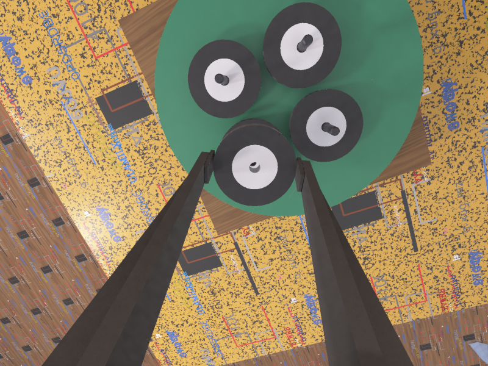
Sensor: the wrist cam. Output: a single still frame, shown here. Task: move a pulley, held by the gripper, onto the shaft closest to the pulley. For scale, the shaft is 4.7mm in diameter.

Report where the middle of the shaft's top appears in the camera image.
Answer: (252, 162)

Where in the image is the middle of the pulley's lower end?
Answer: (254, 163)

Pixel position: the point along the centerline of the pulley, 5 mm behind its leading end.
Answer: (254, 165)

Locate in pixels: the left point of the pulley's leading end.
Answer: (215, 163)

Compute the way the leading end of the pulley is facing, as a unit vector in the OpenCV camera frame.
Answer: [0.00, -0.31, 0.95]

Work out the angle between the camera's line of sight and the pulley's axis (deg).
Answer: 14

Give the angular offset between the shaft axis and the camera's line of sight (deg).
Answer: 14

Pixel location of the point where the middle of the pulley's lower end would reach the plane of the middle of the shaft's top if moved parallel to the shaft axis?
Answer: (254, 162)

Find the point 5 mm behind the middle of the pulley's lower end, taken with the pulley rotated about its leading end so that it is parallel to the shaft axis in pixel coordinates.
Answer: (253, 165)

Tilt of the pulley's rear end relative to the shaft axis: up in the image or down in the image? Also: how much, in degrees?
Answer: 0°

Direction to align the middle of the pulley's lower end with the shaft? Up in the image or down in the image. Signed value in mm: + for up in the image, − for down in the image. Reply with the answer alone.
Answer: 0
